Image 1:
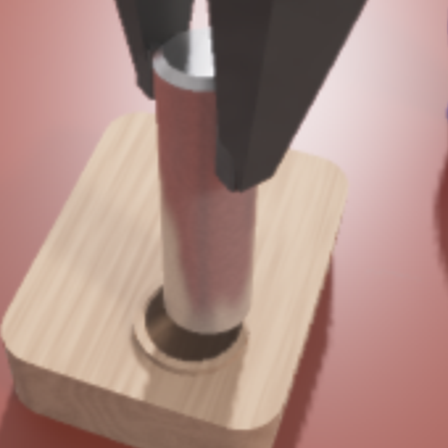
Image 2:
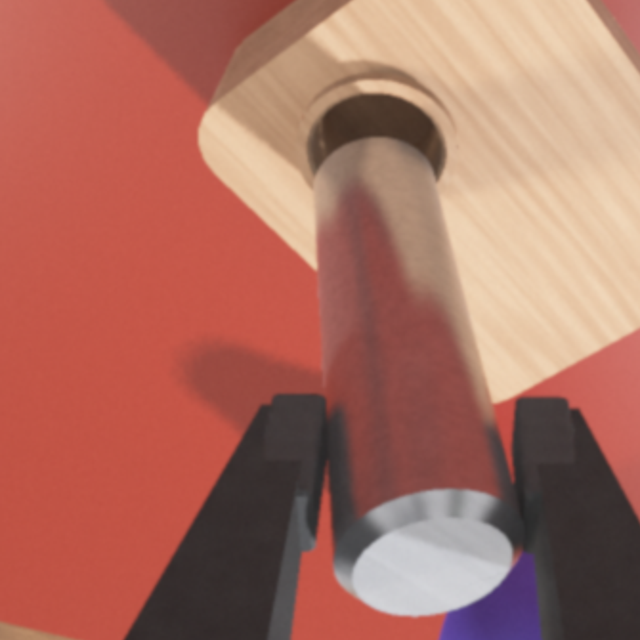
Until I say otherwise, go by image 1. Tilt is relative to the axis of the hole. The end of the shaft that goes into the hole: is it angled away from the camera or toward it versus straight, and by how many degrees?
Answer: Toward the camera, 8°
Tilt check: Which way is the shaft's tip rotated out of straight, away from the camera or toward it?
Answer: The tip is rotated 8° toward the camera.
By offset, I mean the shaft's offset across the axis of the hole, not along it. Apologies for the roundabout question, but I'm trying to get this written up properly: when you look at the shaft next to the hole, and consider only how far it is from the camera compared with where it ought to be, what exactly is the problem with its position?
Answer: It's too far from the camera
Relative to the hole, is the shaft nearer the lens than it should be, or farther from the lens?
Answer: Farther
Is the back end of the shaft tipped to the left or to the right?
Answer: left
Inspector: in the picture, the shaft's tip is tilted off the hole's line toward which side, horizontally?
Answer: Right
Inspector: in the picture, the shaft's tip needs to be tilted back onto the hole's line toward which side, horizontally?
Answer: Left
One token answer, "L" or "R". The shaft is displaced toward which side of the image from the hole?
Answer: R
